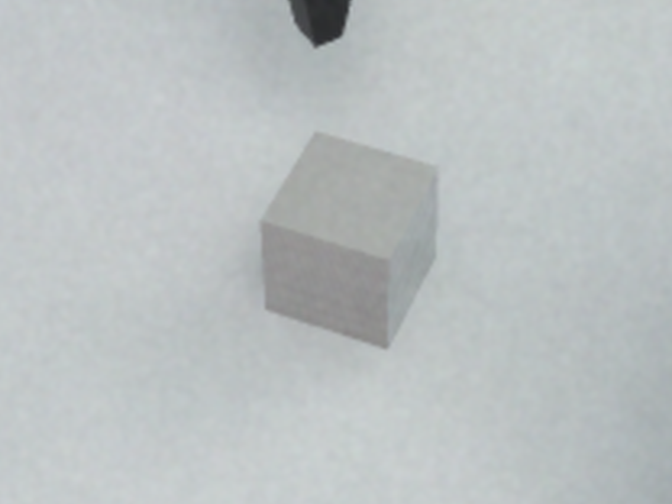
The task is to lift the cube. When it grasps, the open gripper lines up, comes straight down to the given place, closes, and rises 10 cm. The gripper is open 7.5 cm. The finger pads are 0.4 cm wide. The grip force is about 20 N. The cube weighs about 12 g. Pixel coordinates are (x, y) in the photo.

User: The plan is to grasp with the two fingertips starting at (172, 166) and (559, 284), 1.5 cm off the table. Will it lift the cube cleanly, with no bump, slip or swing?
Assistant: Yes
